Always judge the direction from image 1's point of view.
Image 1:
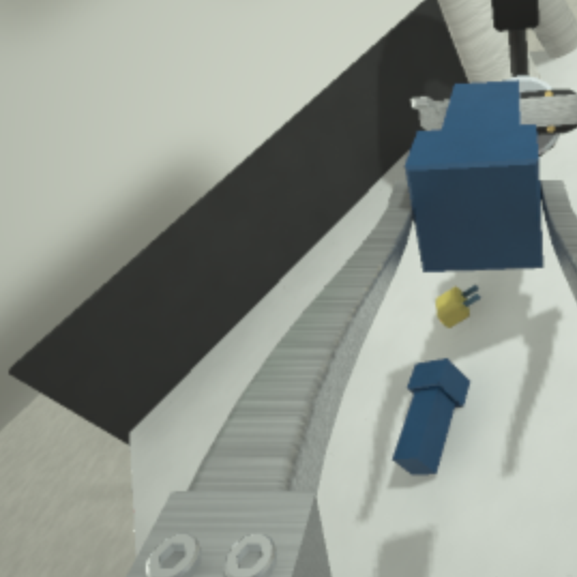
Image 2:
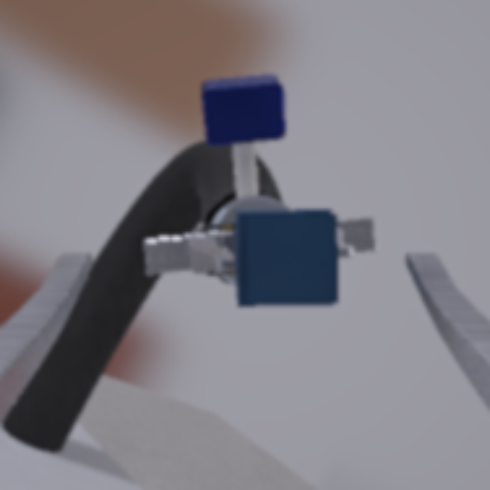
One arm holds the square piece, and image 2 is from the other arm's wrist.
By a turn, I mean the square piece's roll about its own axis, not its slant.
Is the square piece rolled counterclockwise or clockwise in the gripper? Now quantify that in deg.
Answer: Counterclockwise, 5.1 degrees

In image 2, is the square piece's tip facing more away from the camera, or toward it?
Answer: Toward

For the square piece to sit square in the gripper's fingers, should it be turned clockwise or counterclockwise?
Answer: Clockwise
